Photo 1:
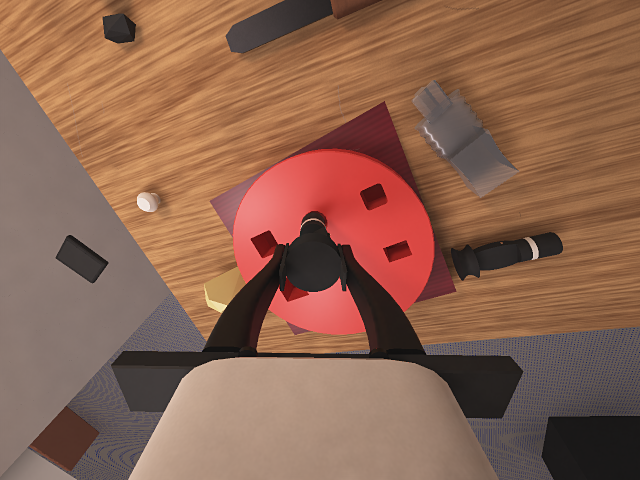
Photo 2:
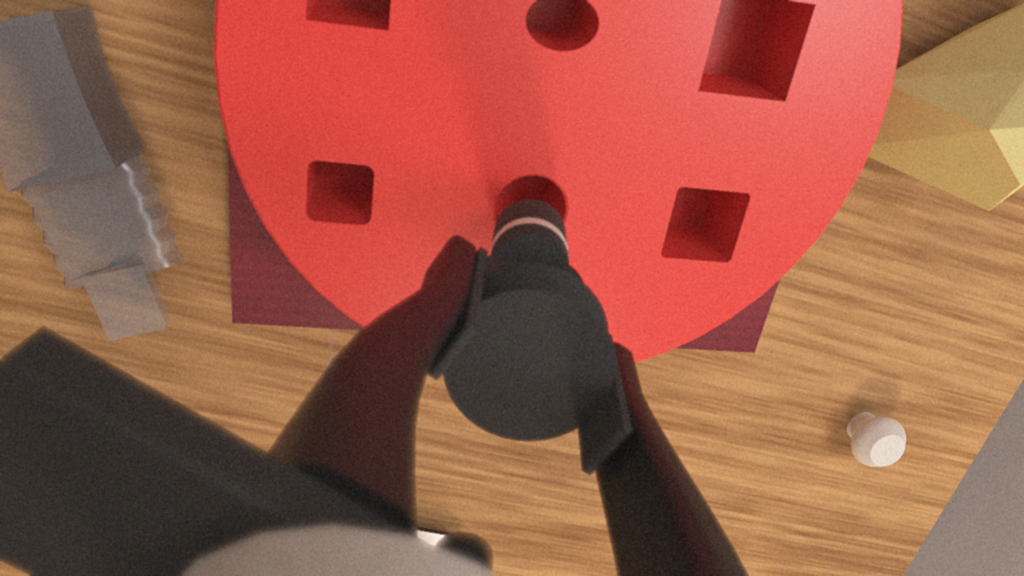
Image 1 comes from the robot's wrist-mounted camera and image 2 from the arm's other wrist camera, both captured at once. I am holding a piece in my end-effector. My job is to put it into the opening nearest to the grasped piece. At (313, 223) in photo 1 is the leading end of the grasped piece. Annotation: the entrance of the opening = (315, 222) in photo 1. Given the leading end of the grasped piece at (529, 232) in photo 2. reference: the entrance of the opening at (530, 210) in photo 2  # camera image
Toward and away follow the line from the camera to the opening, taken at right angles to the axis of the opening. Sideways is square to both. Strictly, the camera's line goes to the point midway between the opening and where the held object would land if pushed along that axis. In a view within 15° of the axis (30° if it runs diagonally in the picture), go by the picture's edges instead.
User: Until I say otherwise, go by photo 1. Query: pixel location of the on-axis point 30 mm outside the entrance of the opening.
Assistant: (308, 236)

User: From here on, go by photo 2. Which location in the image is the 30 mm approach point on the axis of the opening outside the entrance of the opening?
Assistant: (549, 259)

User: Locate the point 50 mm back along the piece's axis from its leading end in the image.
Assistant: (529, 313)

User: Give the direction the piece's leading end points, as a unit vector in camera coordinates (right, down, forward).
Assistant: [0.02, -0.40, 0.92]

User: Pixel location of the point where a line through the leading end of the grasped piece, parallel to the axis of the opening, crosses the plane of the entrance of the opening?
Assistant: (524, 218)

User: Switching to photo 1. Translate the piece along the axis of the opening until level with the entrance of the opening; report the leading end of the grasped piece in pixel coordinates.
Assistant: (315, 219)

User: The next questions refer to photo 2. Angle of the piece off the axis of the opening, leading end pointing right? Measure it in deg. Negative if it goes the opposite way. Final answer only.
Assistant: 6

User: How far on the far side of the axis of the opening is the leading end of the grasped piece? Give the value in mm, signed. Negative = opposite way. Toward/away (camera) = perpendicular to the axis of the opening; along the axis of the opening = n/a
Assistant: 1.6

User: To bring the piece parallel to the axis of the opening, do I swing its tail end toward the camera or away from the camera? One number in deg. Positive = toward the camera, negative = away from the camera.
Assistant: -8

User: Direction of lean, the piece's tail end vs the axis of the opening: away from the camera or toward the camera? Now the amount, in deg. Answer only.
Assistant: toward, 8°
